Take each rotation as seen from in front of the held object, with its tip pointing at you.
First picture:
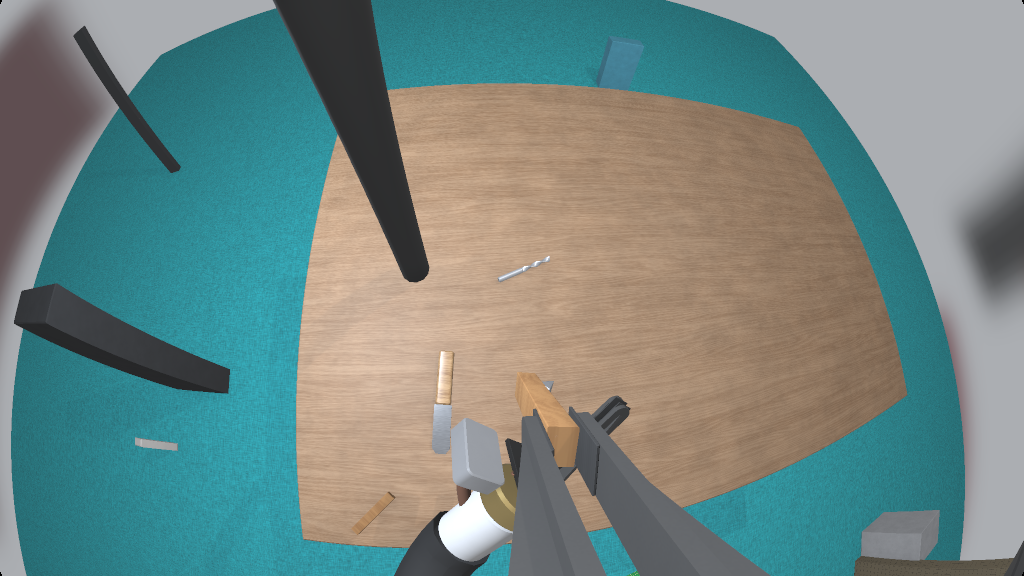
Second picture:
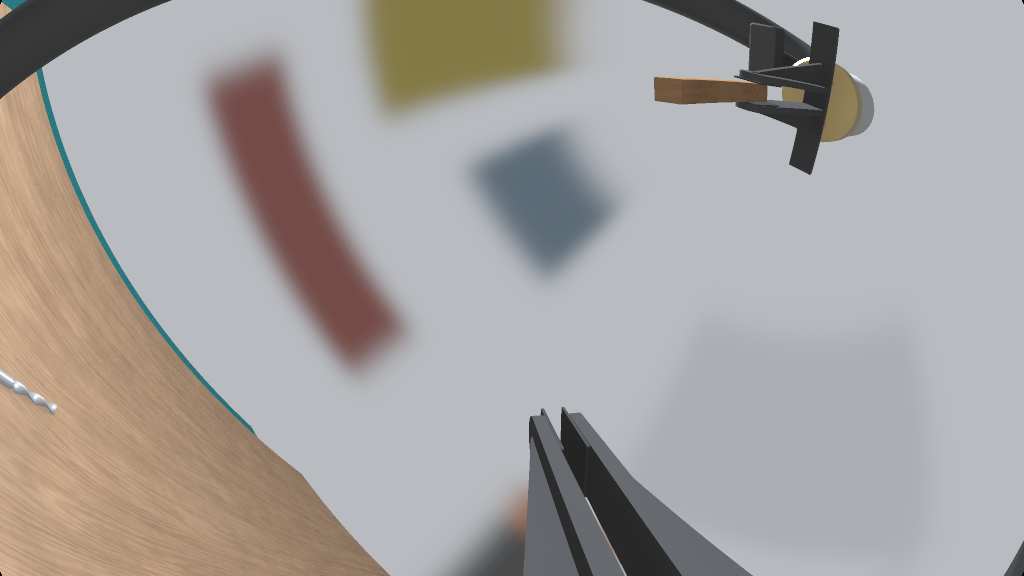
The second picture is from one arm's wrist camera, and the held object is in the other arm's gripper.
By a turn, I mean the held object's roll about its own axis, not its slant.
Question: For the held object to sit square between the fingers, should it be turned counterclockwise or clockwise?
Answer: clockwise
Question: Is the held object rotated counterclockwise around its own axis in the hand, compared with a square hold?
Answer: yes
